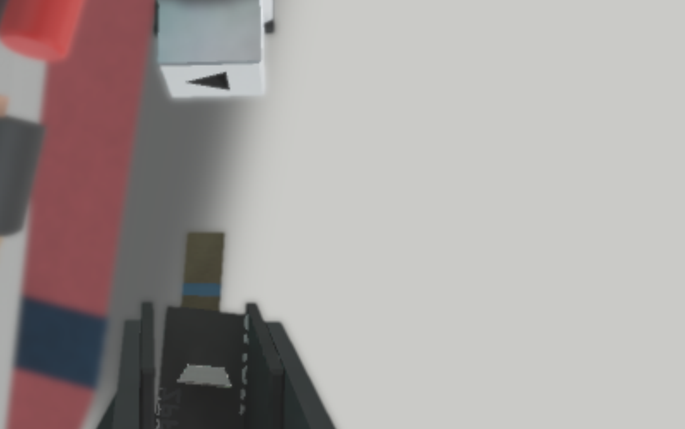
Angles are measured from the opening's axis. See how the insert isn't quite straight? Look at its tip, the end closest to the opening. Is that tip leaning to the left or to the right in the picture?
Right

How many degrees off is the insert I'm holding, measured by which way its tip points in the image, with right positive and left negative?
3.9°

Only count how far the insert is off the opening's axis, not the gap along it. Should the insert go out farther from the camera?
No

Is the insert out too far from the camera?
Yes
